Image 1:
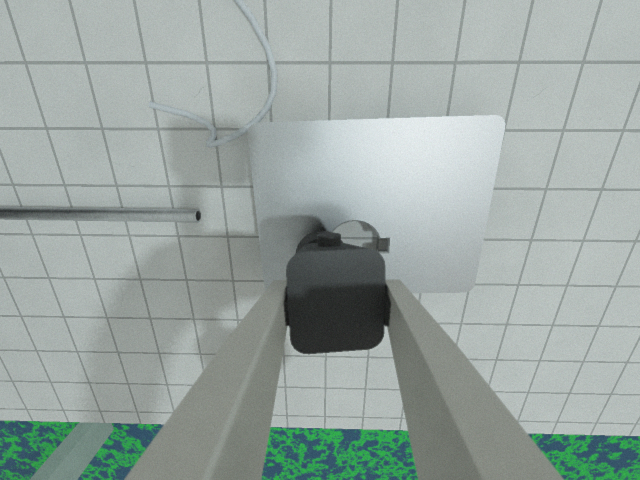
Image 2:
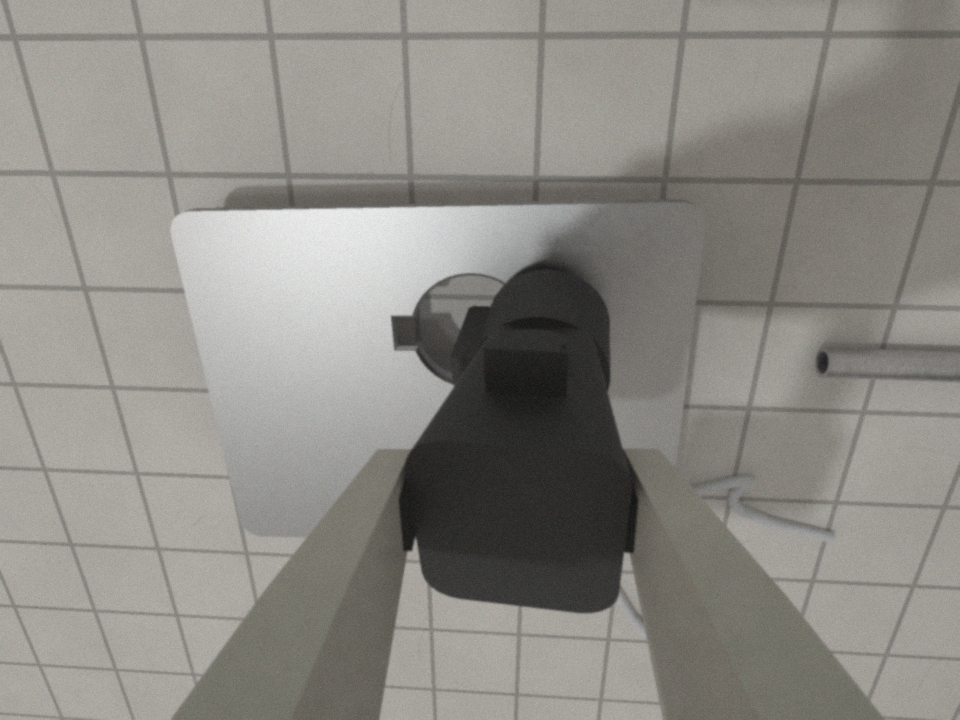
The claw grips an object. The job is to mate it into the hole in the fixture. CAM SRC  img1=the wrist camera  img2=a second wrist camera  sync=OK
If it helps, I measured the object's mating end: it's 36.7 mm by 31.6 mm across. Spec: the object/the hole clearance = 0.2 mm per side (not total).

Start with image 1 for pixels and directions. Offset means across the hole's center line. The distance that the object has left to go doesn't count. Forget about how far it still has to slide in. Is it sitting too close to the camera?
No
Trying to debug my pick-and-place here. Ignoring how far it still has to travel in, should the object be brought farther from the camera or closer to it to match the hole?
Closer
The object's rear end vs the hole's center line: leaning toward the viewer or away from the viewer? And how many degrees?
9° toward
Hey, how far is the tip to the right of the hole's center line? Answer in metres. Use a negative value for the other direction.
-0.0209
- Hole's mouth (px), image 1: (353, 246)
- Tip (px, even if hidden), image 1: (320, 255)
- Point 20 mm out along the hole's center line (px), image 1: (357, 259)
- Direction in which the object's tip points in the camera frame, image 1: [-0.08, -0.19, 0.98]
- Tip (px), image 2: (548, 321)
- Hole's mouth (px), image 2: (472, 333)
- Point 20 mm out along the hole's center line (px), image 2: (465, 364)
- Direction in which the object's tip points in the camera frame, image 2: [0.17, -0.56, 0.81]
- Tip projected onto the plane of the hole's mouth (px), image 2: (548, 317)
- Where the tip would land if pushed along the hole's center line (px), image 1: (321, 253)
